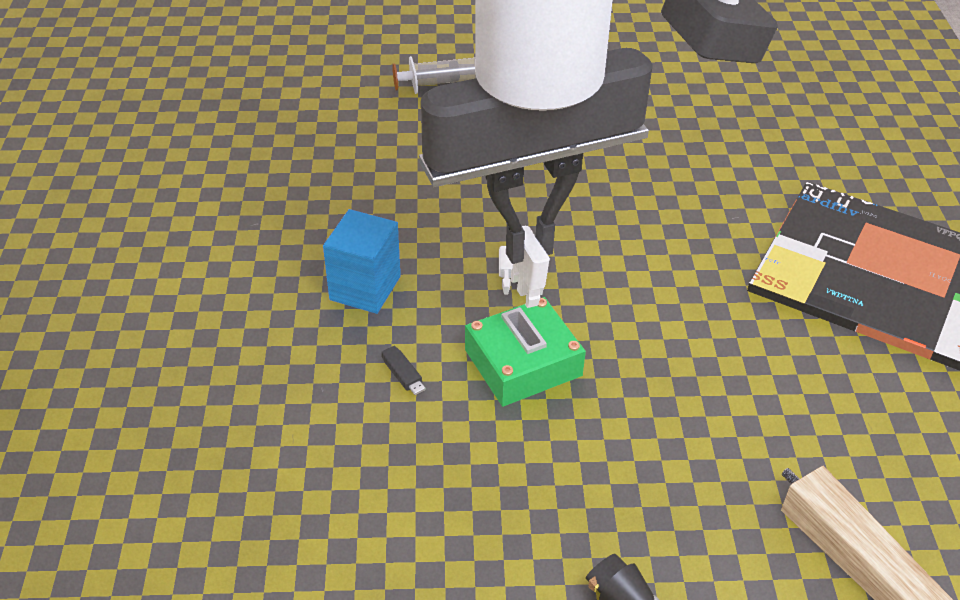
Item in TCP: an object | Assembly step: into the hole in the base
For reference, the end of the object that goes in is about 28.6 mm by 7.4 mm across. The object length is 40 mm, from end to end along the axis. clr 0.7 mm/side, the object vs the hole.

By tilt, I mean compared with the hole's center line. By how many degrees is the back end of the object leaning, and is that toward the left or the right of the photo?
3.5°, toward the right.

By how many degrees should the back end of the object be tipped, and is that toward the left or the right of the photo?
3.5°, toward the left.

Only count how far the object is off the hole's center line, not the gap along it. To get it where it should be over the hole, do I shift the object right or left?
right

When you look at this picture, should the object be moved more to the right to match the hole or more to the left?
right

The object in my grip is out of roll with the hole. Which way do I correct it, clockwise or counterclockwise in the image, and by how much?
Counterclockwise, by 4.9°.

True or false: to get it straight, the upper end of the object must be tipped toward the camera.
True

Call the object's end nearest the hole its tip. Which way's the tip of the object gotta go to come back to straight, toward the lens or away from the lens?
Away

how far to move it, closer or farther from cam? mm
closer, 1.9 mm
